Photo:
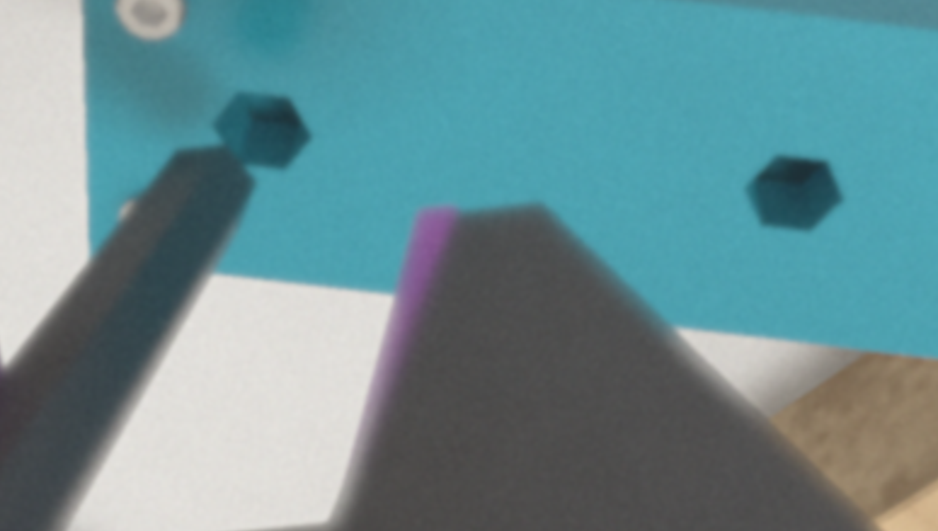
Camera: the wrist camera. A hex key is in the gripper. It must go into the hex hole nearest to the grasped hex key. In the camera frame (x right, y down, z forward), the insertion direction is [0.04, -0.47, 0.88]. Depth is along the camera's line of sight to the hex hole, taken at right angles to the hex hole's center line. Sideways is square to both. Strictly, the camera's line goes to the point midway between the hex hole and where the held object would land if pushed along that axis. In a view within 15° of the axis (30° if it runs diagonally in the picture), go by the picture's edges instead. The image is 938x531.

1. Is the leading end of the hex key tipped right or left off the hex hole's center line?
right
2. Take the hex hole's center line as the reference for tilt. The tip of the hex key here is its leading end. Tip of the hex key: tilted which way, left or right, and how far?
5° to the right
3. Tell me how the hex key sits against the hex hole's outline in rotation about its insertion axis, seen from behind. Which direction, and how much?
Counterclockwise, 15 degrees
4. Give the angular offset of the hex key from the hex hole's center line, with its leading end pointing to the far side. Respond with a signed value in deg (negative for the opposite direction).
15
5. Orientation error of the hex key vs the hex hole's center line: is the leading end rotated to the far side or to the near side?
far side
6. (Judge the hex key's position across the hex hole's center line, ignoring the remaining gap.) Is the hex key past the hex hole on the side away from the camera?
No
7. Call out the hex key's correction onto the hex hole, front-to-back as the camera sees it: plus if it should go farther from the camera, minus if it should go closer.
+2 mm
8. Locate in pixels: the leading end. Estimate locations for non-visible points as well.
(209, 185)
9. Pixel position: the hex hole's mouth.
(262, 130)
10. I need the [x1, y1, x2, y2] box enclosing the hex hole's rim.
[214, 91, 310, 169]
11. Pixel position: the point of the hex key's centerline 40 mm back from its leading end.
(17, 471)
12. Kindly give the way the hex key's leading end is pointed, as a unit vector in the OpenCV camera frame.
[0.02, -0.21, 0.98]
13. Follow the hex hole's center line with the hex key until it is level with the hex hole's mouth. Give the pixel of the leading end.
(240, 105)
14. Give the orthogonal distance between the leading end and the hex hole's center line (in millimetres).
3 mm
